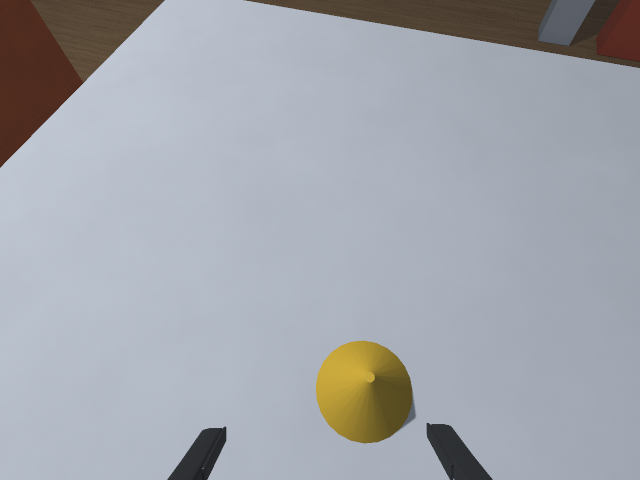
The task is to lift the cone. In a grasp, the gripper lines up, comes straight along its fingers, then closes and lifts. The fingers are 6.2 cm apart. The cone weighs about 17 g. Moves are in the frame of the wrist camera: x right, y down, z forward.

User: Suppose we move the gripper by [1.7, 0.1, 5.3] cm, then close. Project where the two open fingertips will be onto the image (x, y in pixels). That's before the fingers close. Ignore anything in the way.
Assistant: [294, 375] and [432, 372]

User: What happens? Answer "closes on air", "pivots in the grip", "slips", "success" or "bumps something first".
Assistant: slips

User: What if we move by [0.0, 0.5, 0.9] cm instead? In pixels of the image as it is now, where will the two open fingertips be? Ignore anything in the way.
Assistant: [233, 434] and [419, 430]

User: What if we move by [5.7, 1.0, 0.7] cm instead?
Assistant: [403, 451] and [592, 448]

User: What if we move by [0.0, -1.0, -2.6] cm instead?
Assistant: [200, 445] and [456, 441]

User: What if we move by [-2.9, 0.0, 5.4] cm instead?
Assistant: [191, 372] and [327, 369]

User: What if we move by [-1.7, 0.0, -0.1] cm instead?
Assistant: [171, 434] and [371, 430]

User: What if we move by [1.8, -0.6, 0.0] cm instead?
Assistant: [285, 413] and [485, 410]
